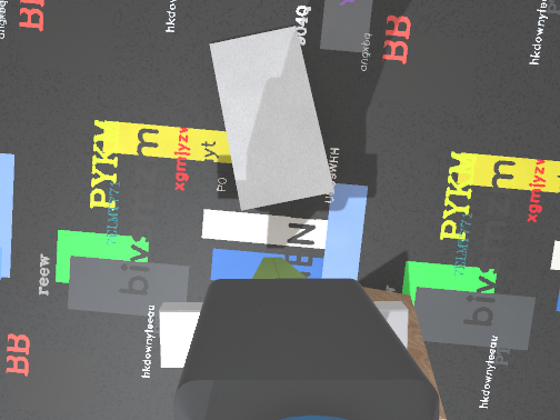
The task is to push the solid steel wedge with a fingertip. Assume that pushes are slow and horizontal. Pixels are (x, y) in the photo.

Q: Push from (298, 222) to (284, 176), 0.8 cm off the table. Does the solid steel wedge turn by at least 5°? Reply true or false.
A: false
